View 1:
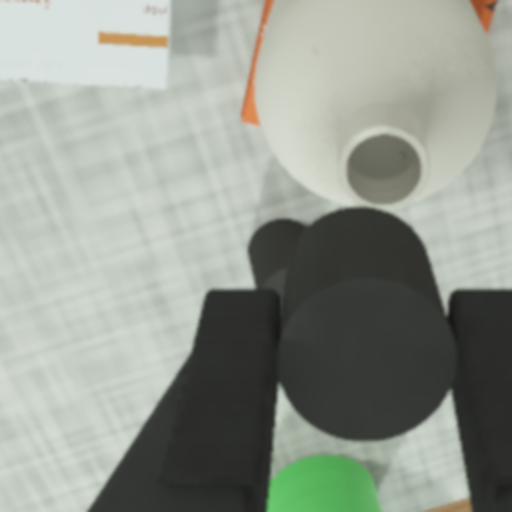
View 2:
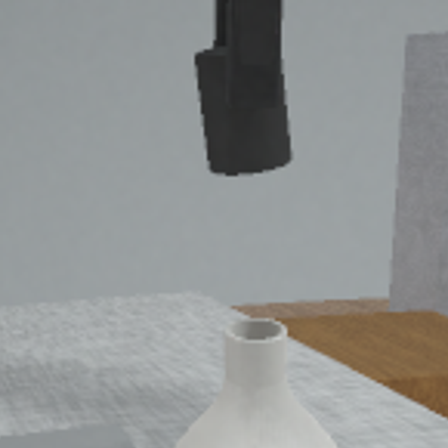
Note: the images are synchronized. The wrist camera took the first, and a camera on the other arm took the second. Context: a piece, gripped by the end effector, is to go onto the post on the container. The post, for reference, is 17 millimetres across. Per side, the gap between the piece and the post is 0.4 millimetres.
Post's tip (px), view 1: (383, 170)
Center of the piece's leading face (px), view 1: (358, 275)
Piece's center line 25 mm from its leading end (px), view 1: (365, 347)
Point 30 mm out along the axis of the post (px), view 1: (391, 240)
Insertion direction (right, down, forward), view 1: [0.00, -0.48, 0.88]
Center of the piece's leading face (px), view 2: (250, 164)
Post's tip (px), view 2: (255, 329)
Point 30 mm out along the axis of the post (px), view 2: (256, 223)
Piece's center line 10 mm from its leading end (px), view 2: (246, 125)
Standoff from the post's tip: 47.0 mm
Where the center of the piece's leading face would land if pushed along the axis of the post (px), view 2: (249, 337)
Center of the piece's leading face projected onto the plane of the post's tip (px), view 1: (354, 156)
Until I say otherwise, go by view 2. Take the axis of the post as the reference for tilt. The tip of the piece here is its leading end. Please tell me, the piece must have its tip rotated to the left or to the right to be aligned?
To the left.
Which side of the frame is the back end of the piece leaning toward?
Left
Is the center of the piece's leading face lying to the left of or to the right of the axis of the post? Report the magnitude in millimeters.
Left, 1.8 mm
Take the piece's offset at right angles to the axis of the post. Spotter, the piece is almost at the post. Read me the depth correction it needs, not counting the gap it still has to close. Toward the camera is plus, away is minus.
-5.7 mm
